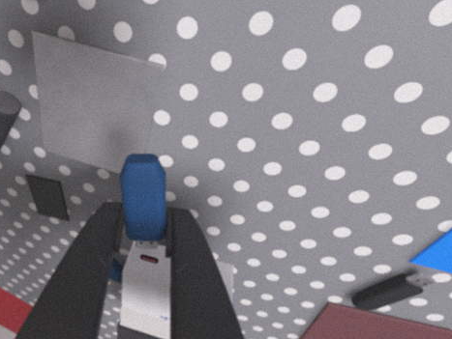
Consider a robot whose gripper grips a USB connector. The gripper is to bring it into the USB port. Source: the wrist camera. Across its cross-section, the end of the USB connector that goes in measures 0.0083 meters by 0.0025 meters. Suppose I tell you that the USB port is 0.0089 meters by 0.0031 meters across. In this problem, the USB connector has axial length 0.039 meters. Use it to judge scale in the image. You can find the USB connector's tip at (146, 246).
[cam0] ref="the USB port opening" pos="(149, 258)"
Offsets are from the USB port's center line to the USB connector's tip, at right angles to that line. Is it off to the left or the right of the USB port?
left

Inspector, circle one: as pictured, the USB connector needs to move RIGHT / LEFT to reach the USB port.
Right
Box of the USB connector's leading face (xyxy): [135, 243, 157, 249]

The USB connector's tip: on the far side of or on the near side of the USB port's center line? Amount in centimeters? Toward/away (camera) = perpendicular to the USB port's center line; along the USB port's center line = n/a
Near side, 1.10 cm

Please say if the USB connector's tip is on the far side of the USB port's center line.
No
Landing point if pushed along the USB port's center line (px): (142, 281)

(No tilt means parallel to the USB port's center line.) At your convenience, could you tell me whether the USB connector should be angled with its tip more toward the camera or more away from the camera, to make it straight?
Away

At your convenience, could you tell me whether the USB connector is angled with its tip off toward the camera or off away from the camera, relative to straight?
Toward

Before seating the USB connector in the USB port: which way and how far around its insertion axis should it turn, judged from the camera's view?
clockwise 11°

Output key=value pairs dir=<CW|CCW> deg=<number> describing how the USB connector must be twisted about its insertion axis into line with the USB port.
dir=CW deg=11
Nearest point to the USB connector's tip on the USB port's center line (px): (154, 223)

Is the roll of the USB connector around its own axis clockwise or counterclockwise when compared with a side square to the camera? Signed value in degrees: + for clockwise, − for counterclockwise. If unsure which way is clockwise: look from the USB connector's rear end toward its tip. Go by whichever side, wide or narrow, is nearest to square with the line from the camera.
7
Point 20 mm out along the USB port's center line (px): (152, 232)

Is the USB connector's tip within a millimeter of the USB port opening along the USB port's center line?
No
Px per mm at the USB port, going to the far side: 1.9

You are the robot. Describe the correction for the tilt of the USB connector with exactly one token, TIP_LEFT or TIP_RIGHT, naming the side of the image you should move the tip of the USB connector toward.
TIP_LEFT

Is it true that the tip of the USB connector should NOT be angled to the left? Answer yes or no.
no
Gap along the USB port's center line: 2.61 cm
